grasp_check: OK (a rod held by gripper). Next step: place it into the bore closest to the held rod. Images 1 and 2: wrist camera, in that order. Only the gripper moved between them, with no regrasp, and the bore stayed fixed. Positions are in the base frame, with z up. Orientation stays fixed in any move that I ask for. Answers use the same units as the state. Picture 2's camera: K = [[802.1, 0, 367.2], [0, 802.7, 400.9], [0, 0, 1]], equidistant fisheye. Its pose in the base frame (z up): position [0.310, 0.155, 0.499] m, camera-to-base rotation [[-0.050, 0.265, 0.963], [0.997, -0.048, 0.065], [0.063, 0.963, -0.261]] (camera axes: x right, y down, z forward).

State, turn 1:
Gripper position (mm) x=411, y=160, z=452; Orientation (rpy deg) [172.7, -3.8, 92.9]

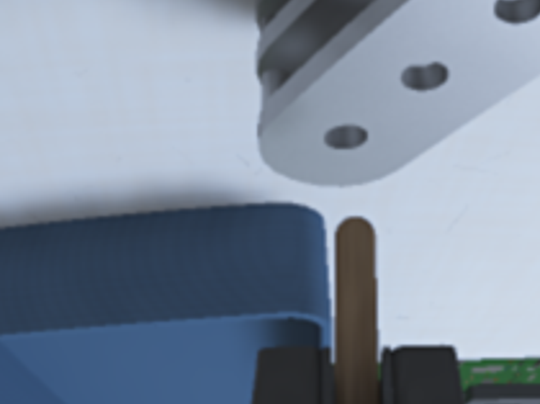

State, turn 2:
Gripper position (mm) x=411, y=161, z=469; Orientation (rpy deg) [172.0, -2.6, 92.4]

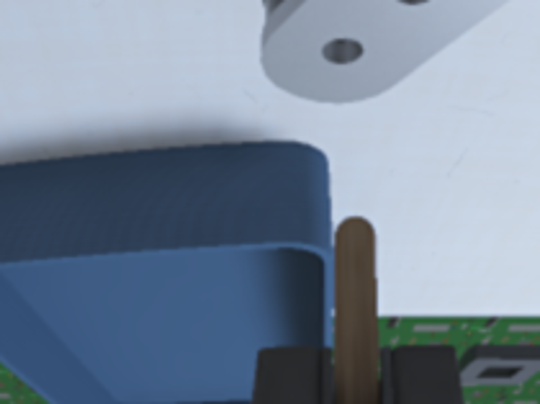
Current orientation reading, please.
[172.0, -2.6, 92.4]
